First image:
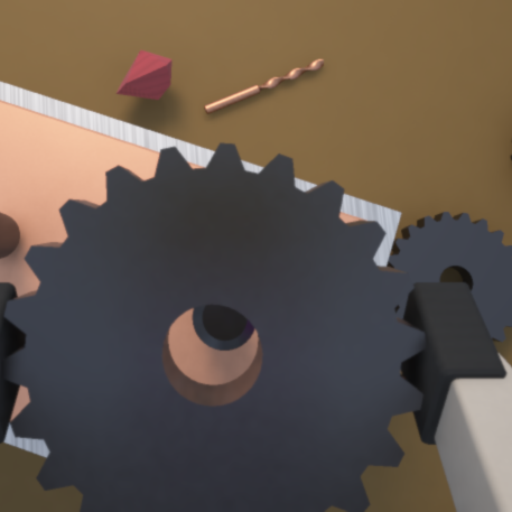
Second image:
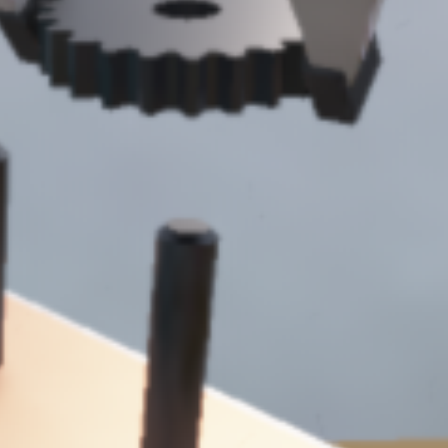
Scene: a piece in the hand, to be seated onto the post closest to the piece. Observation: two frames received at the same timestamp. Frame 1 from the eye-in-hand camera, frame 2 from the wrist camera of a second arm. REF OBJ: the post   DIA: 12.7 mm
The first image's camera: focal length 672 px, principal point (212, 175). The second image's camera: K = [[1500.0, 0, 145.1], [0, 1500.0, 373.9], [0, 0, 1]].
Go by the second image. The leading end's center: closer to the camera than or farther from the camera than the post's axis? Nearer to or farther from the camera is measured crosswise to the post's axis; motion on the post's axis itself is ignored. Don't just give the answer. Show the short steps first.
Leading end at (186, 64), post at (188, 225)
Gap along the axis ≈ 32.0 mm
Pushed straight on, it lands at (173, 225)
Its miss has a component of 1.9 px closer to the camera
Scale that way ≈ 1.62 px/mm
Offset = 1.9 / 1.62 = 1.2 mm
So: Closer
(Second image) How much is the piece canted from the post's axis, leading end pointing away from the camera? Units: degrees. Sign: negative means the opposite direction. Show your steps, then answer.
If it were straight, the piece would be seen about 77° from end-on
It's seen about 71° from end-on
Its back end leans 77 - 71 = 6° closer to the camera, so its leading end points farther from the camera
So: 6
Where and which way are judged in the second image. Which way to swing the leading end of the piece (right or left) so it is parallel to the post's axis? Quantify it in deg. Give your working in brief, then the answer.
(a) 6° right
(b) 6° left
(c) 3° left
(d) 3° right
Leading end at (186, 64)
10 mm back along its center line: (186, 12)
If it were straight, that would be at (190, 11)
The difference has a component of 3.5 px left
At about 5.39 px/mm, that's 3.5 / 5.39 = 0.6 mm
Its back end leans asin(0.6 / 10) = 3° that way, so its leading end points right
So: c
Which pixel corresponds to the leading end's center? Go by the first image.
(213, 339)
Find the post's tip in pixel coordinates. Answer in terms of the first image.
(224, 317)
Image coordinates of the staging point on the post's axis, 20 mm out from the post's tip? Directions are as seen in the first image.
(226, 320)
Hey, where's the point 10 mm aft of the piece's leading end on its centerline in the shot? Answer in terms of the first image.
(212, 353)
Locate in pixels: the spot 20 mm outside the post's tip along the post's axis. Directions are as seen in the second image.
(196, 126)
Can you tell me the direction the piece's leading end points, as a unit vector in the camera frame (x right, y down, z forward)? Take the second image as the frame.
[0.00, 0.86, 0.51]
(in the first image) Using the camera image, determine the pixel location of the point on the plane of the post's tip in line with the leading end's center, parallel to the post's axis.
(213, 329)
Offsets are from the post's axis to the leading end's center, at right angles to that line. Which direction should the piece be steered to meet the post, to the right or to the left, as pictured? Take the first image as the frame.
It should be steered to the right.
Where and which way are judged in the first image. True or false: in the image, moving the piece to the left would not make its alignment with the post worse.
False
